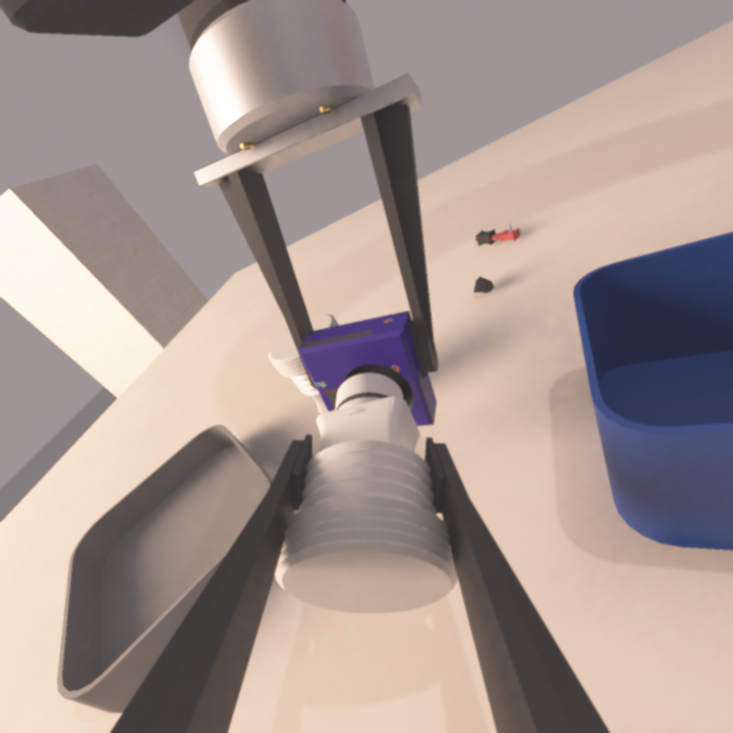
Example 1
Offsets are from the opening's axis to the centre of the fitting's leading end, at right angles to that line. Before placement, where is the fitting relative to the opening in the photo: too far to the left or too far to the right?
It's too far to the left.
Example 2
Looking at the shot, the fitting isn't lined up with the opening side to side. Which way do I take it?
Right
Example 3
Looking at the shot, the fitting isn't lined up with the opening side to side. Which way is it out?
Left
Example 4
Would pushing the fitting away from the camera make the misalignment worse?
No
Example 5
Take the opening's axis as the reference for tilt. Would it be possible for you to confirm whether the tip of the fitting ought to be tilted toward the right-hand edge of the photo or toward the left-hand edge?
It ought to be tilted toward the right-hand edge.
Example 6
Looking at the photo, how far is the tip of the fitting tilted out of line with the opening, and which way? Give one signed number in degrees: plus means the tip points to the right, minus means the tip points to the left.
-13°
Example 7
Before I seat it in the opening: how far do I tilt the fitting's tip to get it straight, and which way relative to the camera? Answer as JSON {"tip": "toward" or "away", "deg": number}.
{"tip": "away", "deg": 3}
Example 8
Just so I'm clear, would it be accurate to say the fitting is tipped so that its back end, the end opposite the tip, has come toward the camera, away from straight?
No
